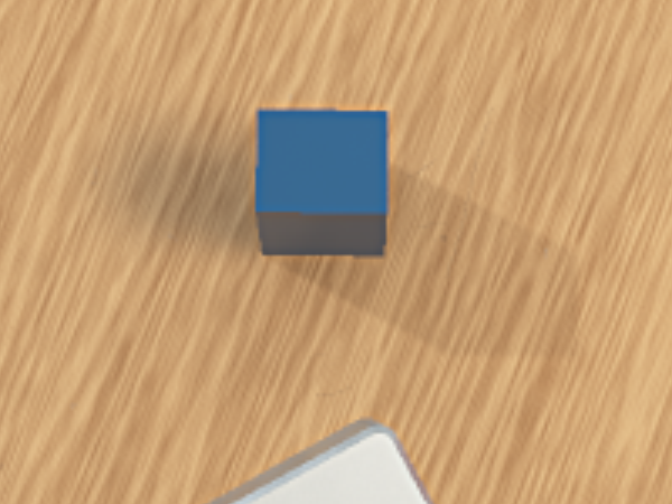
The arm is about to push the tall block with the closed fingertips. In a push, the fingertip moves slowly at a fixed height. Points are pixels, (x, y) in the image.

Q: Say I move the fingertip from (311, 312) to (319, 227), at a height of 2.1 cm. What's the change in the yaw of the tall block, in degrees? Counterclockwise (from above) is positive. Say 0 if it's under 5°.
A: 0
